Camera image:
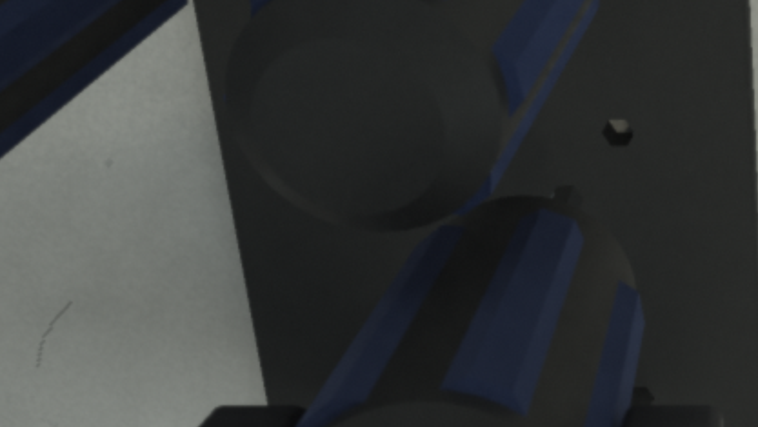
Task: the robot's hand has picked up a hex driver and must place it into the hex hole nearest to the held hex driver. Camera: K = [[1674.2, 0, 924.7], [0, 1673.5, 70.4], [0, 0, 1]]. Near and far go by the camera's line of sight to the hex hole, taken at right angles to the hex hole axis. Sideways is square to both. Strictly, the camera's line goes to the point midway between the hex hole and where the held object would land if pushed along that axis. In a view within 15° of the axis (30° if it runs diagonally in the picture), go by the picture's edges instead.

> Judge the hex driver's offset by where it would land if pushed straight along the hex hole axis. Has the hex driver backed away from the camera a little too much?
No
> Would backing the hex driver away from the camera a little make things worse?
No
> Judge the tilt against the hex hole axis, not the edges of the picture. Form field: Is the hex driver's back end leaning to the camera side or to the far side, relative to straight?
The back end leans 14° to the camera side.
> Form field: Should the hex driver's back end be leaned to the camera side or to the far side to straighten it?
The back end should be leaned 14° to the far side.
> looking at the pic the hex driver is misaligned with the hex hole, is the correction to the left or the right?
to the right
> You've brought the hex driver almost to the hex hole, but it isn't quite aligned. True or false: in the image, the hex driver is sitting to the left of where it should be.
True
